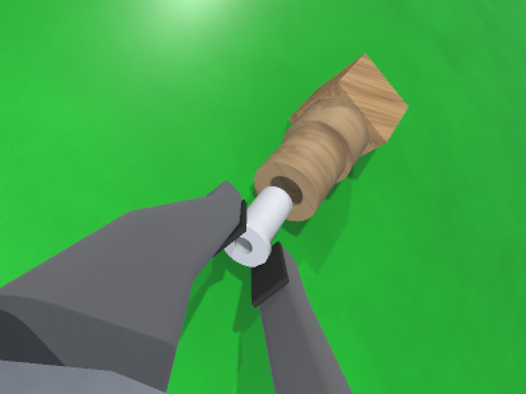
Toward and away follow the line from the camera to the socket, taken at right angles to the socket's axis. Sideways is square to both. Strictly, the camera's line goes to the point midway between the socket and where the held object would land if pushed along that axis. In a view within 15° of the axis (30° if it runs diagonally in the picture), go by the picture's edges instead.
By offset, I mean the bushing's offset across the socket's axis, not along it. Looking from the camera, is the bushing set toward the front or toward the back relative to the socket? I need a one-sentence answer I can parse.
It is set toward the front.
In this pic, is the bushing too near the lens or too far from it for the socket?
Too near
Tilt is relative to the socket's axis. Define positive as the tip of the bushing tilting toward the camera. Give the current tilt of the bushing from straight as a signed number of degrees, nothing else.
-4.3
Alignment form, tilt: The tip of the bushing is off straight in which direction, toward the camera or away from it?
The tip is off straight by 4.3° away from the camera.
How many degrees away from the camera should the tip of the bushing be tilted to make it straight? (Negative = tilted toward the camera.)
-4.3°
